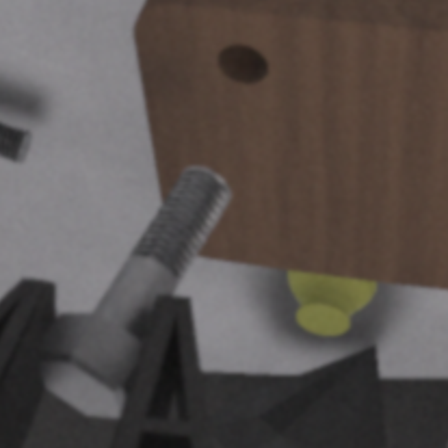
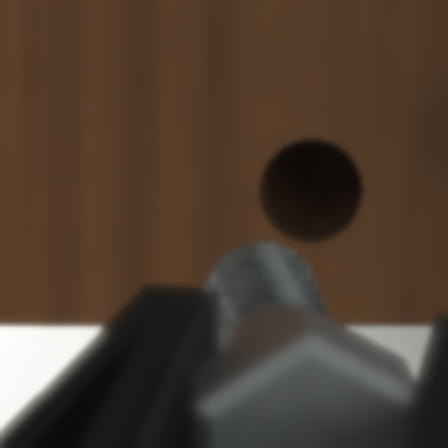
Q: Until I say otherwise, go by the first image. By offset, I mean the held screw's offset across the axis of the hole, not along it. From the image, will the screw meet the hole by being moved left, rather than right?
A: Yes

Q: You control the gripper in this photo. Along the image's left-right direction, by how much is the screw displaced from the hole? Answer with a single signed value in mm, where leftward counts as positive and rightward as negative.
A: -0.7 mm

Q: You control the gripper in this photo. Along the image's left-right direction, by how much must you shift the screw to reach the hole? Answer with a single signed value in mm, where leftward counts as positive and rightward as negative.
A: +0.7 mm

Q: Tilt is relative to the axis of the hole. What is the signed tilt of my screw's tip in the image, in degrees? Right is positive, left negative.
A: 10°

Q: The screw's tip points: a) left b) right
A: b

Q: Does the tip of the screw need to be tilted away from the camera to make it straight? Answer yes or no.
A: yes

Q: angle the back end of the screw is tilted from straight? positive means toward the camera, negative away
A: -3°

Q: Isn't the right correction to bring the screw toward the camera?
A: No

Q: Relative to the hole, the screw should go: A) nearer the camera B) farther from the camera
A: B

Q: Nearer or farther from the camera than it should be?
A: nearer
